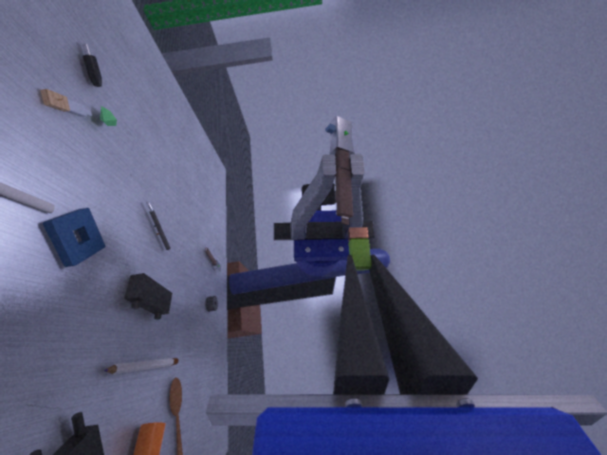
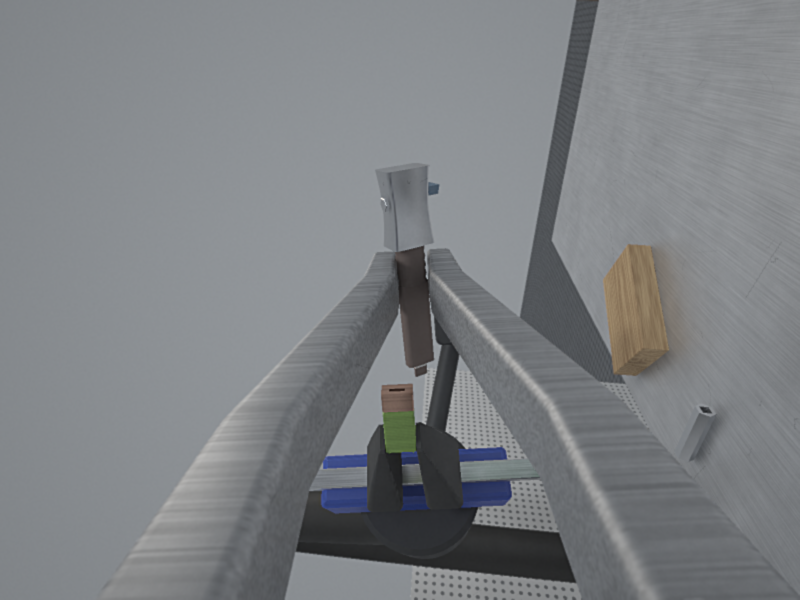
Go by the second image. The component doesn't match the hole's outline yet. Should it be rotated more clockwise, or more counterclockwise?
It should be rotated more clockwise.
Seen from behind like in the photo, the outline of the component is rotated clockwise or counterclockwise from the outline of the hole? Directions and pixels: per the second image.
counterclockwise
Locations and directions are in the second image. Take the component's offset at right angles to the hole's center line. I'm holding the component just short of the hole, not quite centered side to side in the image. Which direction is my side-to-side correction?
Leftward.
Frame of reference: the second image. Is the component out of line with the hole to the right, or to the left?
right
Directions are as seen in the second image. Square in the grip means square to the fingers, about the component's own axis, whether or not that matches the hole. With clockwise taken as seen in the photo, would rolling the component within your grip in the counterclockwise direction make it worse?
Yes
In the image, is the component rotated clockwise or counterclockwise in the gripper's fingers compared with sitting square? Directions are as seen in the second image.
counterclockwise
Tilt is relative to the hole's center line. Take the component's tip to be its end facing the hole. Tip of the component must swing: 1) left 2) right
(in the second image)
1
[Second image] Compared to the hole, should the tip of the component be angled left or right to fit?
Left.
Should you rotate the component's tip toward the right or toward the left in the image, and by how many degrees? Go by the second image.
Toward the left, 2°
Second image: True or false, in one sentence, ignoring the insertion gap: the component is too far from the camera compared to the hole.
True, it is too far from the camera.
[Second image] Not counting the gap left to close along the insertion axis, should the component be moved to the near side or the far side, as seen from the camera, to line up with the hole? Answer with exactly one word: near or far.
near
